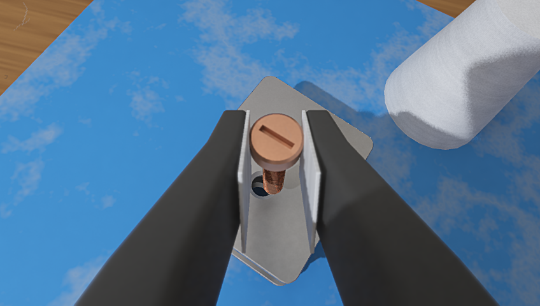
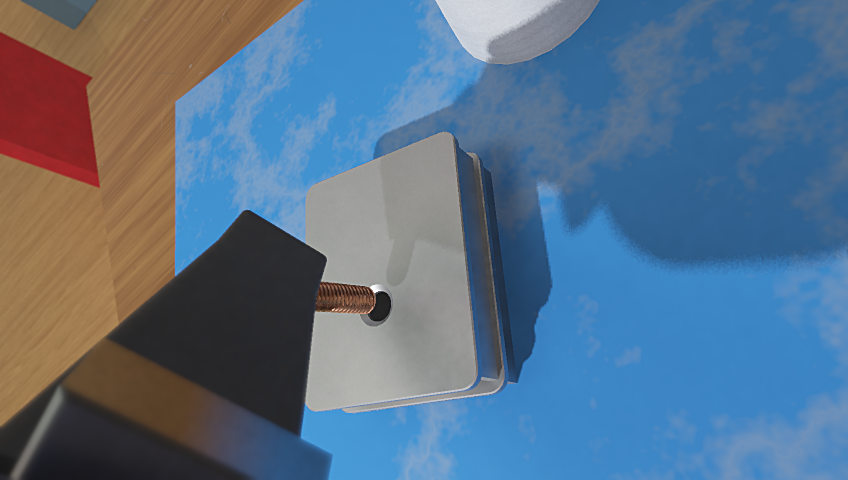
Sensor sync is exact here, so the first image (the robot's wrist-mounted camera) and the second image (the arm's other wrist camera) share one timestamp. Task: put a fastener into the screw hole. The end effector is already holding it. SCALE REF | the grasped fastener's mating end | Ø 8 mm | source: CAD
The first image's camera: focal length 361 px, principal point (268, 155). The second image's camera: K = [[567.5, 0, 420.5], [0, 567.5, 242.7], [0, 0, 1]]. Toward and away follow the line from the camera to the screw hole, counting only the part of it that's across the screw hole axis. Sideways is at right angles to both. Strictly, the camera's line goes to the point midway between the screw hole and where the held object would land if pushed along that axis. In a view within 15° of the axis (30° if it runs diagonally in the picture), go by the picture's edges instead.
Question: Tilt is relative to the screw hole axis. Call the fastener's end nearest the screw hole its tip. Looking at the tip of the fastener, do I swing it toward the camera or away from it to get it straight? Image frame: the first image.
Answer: Toward

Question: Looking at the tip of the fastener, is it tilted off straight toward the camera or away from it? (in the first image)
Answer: Away

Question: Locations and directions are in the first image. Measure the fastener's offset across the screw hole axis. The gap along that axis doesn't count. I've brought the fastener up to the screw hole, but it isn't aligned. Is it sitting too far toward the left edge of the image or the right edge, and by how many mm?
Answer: The right edge, 3.8 mm

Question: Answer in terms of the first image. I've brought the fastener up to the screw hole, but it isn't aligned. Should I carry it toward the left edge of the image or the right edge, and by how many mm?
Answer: The left edge, 3.8 mm

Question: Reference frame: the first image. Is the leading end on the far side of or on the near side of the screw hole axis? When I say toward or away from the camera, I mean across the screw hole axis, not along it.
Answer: Near side

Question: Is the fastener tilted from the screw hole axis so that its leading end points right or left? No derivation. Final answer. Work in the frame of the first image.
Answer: Right

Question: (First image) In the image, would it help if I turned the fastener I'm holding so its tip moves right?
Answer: No
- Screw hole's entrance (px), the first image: (262, 184)
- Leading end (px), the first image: (273, 185)
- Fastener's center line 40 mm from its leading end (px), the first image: (275, 146)
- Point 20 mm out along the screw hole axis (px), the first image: (270, 167)
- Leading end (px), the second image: (366, 300)
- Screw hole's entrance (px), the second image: (375, 305)
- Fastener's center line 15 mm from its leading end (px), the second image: (326, 297)
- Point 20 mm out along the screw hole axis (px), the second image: (330, 291)
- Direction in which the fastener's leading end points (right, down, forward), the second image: [0.61, 0.14, 0.78]
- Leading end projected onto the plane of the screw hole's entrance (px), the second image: (386, 306)
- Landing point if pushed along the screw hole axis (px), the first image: (269, 192)

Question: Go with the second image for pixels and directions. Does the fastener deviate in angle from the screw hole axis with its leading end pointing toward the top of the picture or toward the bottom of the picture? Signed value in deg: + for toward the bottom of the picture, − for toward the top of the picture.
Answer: -8

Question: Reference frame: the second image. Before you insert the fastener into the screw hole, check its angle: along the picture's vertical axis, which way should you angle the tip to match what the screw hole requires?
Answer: Down
